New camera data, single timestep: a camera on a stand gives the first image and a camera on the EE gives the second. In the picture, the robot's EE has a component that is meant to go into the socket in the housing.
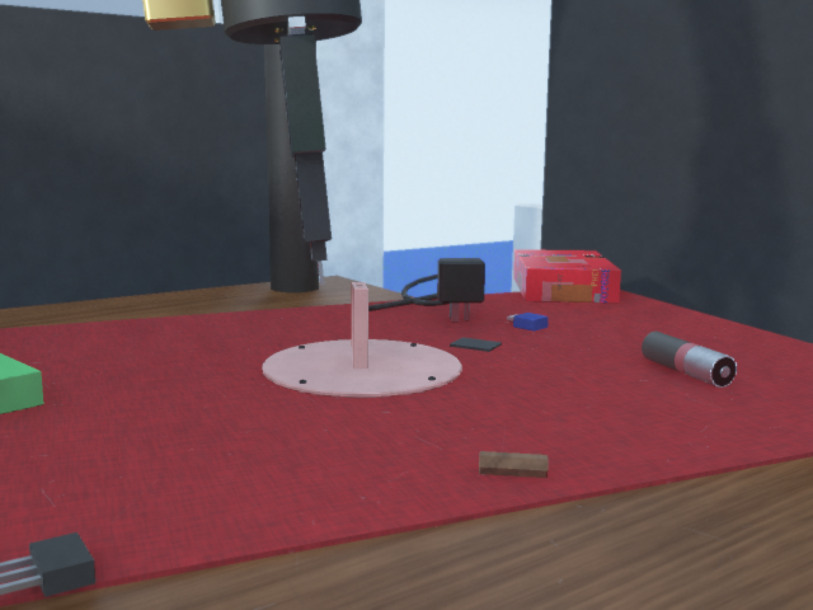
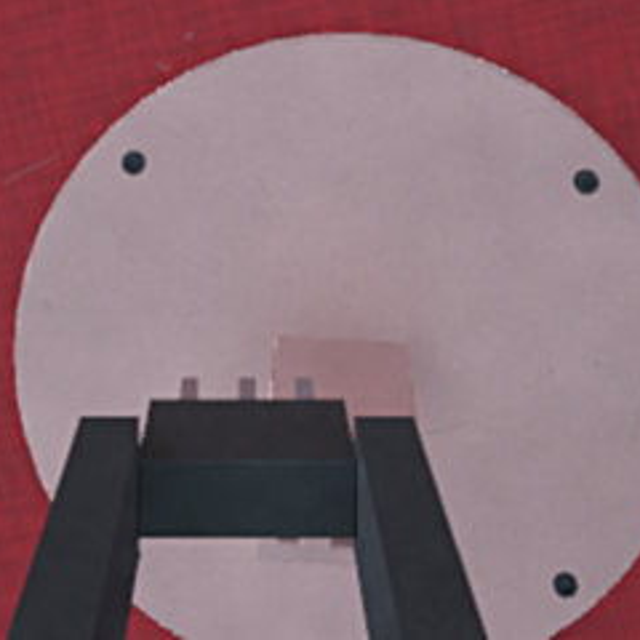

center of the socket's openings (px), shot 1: [359, 285]
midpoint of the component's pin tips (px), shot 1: [321, 282]
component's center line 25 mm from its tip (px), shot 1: [317, 243]
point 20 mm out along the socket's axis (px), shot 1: [359, 254]
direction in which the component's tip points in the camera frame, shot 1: [0.09, 0.98, 0.14]
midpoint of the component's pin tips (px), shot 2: [247, 385]
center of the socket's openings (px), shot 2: [344, 538]
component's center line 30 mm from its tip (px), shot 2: [247, 492]
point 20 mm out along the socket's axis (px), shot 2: [346, 636]
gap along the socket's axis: 4.5 mm
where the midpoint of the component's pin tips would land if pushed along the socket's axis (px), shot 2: [249, 369]
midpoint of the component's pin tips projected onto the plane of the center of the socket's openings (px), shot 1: [321, 289]

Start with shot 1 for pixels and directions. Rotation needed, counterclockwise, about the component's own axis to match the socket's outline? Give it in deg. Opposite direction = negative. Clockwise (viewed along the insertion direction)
-1

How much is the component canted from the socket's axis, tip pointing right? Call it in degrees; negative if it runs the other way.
6

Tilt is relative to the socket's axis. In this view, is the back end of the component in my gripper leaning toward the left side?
Yes

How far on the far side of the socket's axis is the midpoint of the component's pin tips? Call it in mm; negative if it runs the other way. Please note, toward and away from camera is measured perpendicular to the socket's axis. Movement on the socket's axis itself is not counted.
-15.8

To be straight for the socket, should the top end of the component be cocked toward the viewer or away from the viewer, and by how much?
Toward the viewer, 4°

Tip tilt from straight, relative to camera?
4° toward the camera.
